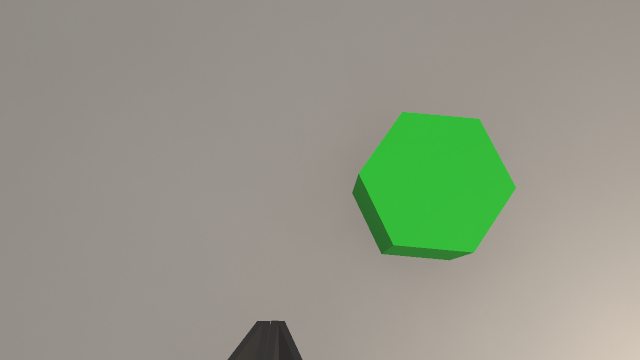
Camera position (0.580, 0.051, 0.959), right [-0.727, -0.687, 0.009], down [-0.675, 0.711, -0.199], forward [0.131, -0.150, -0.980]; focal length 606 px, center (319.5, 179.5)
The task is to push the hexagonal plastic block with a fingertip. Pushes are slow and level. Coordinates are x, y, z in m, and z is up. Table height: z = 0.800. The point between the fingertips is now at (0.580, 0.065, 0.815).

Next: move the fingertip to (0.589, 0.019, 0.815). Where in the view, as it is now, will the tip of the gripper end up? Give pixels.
(377, 180)

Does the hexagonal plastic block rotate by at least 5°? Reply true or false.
true

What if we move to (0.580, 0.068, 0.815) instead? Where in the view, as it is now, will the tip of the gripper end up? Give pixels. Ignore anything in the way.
(263, 357)
